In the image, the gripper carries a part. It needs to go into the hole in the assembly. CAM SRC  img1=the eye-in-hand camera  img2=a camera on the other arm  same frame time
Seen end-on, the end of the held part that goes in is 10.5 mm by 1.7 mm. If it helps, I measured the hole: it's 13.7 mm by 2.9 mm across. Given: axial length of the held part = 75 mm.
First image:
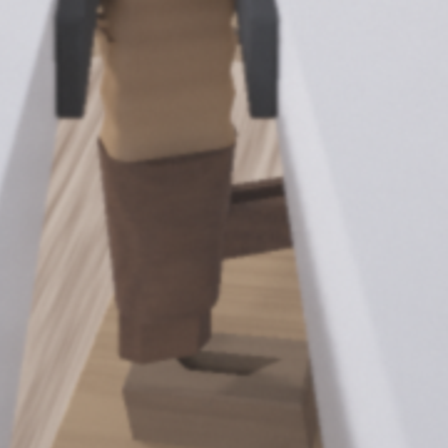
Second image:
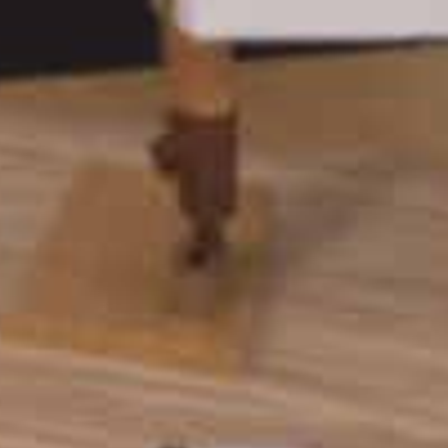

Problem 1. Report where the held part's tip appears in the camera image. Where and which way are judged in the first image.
(167, 355)
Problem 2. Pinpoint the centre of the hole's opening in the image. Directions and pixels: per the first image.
(219, 362)
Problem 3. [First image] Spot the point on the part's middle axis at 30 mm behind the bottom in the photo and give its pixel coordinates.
(167, 98)
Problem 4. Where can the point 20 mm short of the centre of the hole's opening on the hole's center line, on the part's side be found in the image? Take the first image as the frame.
(192, 218)
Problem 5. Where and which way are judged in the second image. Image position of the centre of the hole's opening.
(198, 256)
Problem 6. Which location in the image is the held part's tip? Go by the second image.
(211, 253)
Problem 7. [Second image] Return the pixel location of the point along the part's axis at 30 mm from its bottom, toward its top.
(199, 82)
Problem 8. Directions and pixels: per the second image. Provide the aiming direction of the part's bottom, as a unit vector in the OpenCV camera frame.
[0.10, 0.95, 0.30]
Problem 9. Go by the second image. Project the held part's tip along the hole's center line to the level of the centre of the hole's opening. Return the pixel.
(209, 269)
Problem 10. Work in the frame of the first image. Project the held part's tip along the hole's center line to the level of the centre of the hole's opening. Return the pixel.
(171, 375)
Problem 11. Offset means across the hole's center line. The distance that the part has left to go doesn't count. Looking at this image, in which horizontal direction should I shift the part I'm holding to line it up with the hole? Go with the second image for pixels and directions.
To the left.
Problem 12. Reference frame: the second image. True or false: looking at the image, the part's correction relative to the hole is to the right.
False
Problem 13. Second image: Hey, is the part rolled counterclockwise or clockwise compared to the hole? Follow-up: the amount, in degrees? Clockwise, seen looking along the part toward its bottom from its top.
counterclockwise, 33 degrees
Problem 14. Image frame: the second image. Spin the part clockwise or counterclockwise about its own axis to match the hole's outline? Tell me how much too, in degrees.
clockwise, 33 degrees
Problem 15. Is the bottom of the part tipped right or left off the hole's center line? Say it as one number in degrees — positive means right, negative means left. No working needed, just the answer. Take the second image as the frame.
11
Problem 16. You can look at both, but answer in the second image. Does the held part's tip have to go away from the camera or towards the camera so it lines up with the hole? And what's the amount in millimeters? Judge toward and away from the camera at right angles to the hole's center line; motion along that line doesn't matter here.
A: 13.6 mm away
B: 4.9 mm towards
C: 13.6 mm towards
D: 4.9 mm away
D
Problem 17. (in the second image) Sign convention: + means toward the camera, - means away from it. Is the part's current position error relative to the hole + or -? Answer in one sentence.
The error is +.
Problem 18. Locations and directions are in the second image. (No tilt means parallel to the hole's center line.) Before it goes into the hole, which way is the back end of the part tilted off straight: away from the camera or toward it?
The back end is tilted 7° away from the camera.
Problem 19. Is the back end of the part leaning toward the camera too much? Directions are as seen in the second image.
No
